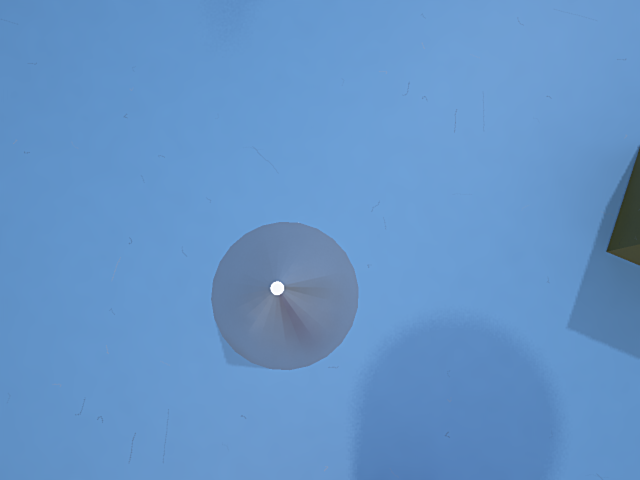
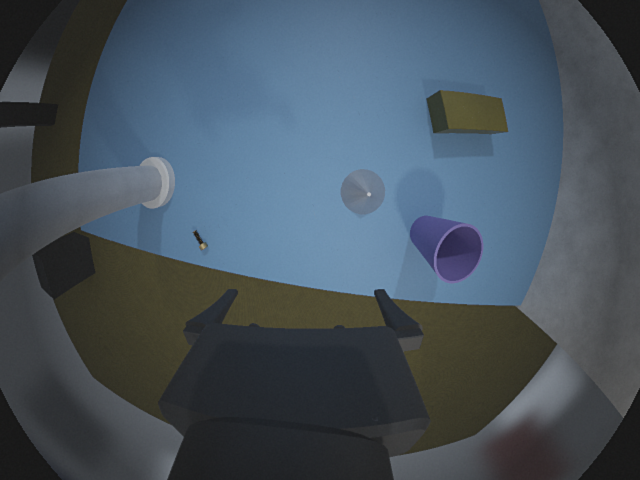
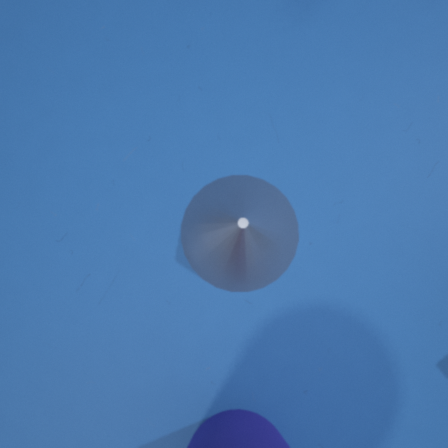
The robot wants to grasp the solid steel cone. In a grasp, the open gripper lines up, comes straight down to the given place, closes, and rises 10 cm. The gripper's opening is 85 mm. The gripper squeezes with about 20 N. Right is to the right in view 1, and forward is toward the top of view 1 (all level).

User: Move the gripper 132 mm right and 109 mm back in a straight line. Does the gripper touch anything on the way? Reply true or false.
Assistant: false
